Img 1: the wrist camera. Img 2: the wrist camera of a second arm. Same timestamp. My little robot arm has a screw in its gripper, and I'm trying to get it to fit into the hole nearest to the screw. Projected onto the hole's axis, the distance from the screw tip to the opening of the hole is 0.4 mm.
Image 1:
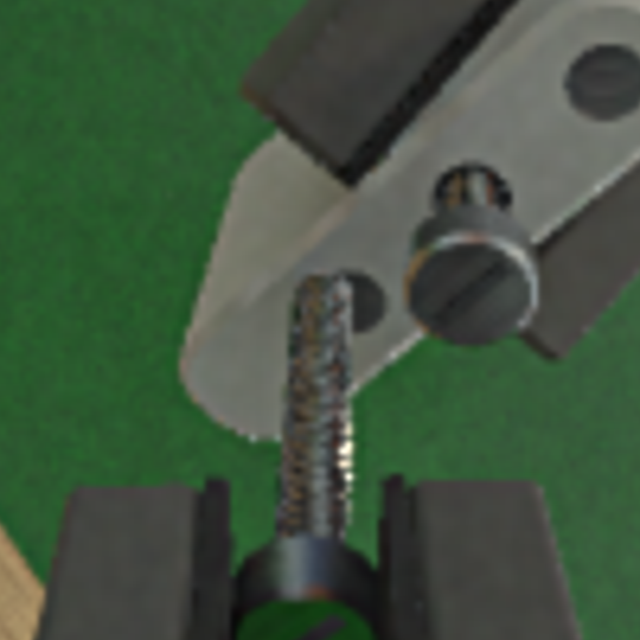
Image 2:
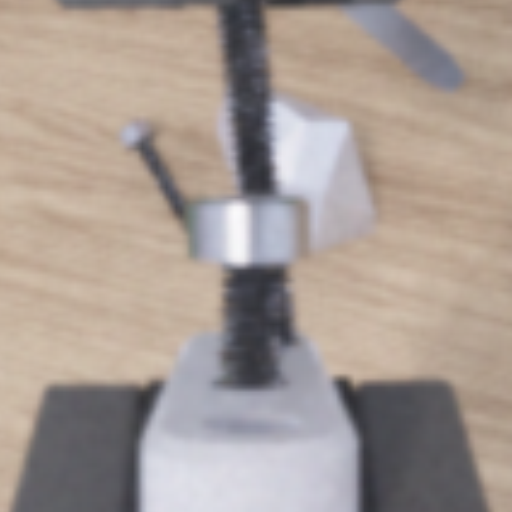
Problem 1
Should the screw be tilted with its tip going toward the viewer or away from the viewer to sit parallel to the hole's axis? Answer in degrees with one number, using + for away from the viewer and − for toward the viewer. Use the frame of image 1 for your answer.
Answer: 4
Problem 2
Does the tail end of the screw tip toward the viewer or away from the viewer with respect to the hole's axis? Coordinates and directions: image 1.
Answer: Away
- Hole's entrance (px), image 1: (349, 303)
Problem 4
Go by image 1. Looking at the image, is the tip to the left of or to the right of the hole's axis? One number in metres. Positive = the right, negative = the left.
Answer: -0.003
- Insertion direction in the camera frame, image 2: [0.01, 1.00, 0.06]
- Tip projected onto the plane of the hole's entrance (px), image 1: (323, 291)
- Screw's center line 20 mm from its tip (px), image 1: (316, 429)
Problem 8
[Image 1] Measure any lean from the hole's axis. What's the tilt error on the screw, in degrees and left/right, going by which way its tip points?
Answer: 4° left
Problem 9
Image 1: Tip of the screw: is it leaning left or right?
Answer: Left.
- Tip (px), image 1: (323, 293)
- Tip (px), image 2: (274, 349)
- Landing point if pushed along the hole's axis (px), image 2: (274, 353)
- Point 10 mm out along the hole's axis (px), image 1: (341, 360)
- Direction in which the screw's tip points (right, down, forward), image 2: [0.10, 0.99, 0.04]
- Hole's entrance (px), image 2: (250, 354)
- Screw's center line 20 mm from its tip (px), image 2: (256, 163)
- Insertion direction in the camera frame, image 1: [0.09, -0.54, 0.84]
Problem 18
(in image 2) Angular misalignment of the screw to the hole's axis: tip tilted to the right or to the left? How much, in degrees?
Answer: Right, 5 deg
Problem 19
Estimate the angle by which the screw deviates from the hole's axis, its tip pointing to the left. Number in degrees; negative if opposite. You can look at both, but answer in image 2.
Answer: -5
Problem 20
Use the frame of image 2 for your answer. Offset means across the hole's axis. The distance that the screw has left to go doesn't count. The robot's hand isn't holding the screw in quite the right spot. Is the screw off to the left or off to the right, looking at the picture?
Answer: It's off to the right.
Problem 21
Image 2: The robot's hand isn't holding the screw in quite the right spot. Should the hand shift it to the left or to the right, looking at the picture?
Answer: It should shift it to the left.
